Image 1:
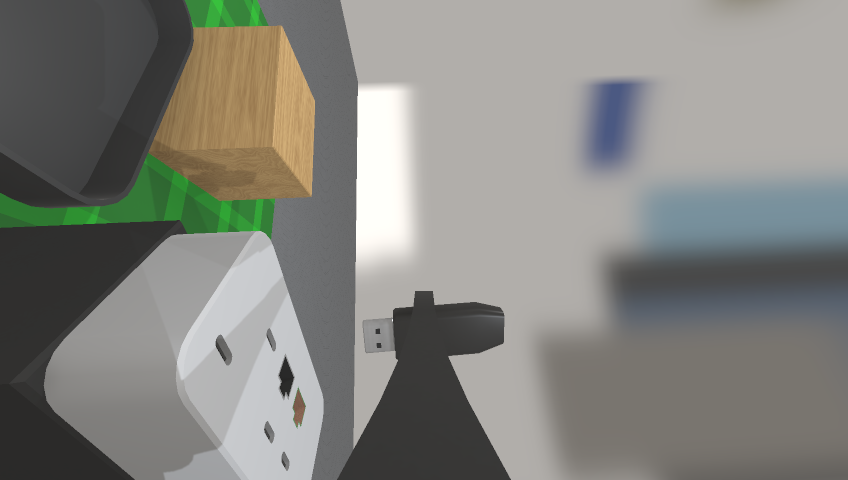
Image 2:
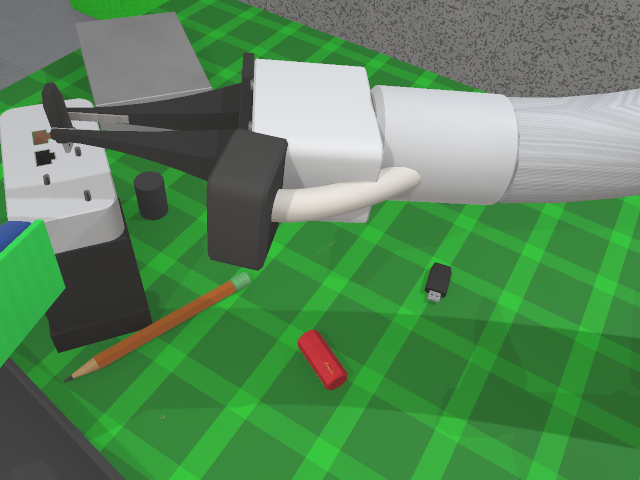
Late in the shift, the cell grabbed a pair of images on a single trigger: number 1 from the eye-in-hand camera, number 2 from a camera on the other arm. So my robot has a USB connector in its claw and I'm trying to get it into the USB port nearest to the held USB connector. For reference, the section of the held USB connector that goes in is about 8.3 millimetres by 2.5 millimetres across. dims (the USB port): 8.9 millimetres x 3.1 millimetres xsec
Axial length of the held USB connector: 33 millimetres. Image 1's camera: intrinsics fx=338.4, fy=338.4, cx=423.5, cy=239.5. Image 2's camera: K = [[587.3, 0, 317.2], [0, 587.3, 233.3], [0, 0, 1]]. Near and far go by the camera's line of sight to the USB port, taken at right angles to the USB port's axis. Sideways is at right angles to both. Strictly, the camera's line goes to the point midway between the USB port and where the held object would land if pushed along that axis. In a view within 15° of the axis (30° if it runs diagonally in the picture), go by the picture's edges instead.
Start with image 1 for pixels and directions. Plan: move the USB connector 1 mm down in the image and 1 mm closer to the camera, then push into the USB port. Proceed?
Not yet. Turn the USB connector 19.4° counterclockwise, as seen from its back end. Then make that move, and push it straight in.
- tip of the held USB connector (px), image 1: (364, 336)
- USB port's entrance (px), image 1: (224, 350)
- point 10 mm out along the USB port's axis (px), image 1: (269, 347)
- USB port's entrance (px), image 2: (87, 195)
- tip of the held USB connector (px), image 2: (69, 147)
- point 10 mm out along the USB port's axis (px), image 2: (83, 180)
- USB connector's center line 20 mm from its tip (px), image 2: (56, 112)
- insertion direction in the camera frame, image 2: [-0.07, 0.68, 0.73]
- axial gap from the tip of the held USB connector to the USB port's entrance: 31 mm
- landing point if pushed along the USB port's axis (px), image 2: (83, 196)
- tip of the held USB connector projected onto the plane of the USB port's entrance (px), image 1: (227, 344)
